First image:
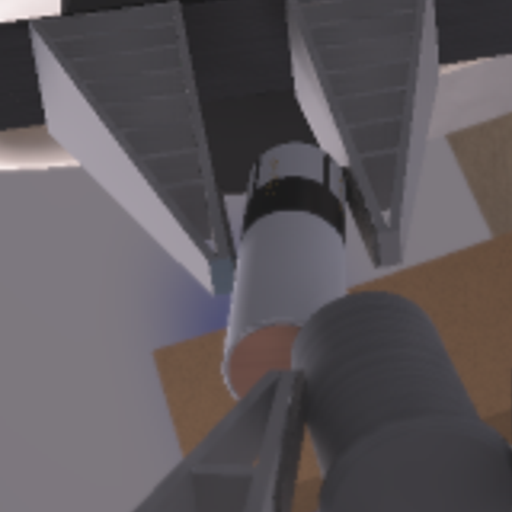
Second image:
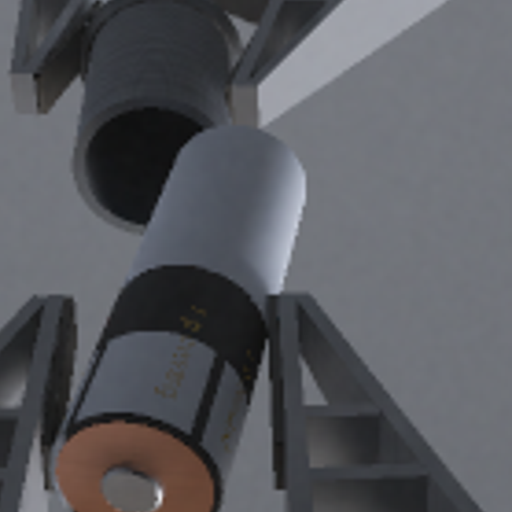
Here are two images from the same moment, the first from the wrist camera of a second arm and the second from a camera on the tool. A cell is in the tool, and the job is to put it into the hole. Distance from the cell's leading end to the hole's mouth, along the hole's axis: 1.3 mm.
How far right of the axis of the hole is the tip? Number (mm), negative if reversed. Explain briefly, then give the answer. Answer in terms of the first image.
Tip at (284, 372), hole at (365, 355)
Gap along the axis ≈ 1.3 mm
Pushed straight in, it lands at (286, 378)
Its miss has a component of 82.0 px left
Scale that way ≈ 8.78 px/mm
Offset = 82.0 / 8.78 = 9.3 mm
Final answer: -9.3
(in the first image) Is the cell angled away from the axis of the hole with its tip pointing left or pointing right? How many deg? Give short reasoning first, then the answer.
Tip at (284, 372)
50 mm back along its center line: (297, 185)
If it were straight, that would be at (235, 190)
The difference has a component of 60.4 px right
At about 6.78 px/mm, that's 60.4 / 6.78 = 8.9 mm
Its tail end leans asin(8.9 / 50) = 10° that way, so its tip points left
Final answer: left, 10°
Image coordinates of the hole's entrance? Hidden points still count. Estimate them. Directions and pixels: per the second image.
(152, 168)
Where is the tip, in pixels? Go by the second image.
(240, 181)
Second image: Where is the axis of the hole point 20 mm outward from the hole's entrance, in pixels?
(145, 267)
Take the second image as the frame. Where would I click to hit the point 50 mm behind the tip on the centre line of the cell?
(134, 483)
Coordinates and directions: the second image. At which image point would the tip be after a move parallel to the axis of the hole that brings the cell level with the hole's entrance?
(239, 175)
